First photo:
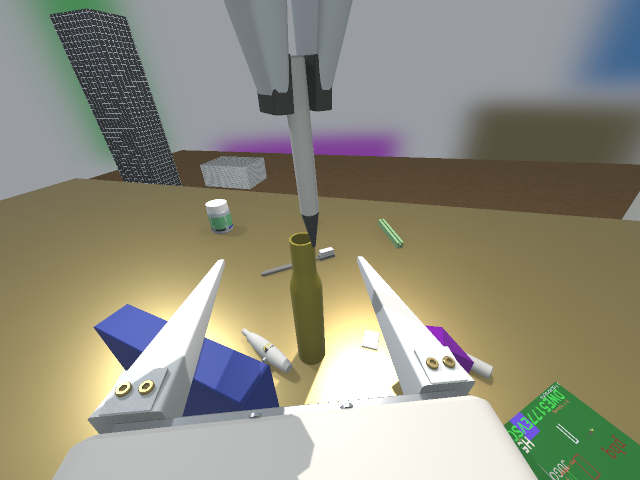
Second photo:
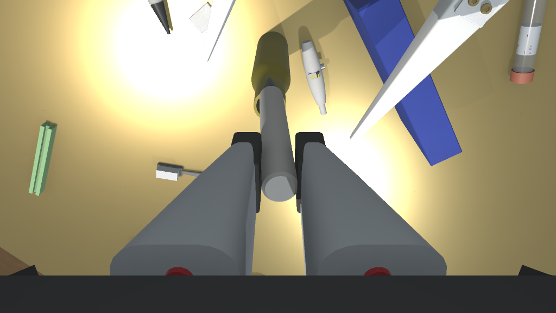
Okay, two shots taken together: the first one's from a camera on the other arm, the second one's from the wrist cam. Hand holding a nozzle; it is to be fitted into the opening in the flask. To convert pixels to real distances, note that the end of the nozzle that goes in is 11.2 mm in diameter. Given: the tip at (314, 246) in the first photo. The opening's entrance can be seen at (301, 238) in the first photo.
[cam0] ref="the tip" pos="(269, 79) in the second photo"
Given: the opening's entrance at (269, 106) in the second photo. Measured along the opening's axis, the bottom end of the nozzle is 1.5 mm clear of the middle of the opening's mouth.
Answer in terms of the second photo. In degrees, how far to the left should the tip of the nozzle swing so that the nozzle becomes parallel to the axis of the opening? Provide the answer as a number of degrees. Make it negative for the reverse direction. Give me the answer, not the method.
-3

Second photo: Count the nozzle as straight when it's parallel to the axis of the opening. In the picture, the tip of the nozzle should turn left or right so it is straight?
right

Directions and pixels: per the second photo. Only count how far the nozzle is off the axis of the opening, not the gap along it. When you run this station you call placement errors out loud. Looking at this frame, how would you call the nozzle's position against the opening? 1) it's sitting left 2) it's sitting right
1

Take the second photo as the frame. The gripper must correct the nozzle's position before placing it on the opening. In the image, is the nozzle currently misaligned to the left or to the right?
To the left

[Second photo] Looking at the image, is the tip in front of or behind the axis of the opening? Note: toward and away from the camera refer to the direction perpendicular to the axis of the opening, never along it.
In front

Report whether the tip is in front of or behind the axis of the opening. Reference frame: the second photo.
In front

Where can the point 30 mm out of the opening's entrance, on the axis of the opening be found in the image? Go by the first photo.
(298, 200)

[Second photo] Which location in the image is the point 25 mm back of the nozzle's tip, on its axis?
(271, 95)

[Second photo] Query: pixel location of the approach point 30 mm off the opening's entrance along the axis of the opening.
(268, 128)

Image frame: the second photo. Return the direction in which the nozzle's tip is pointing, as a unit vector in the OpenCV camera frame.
[-0.05, -0.51, 0.86]

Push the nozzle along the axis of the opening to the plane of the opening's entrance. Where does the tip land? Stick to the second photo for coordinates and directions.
(269, 78)

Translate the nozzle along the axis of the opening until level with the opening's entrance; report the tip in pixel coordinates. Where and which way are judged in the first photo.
(314, 248)

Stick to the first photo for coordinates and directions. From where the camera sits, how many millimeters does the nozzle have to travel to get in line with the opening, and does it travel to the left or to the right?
8.2 mm, to the left

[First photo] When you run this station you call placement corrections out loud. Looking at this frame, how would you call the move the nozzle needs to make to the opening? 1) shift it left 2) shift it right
1

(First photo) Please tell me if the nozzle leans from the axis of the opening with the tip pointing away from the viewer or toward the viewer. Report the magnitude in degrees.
Away, 1°
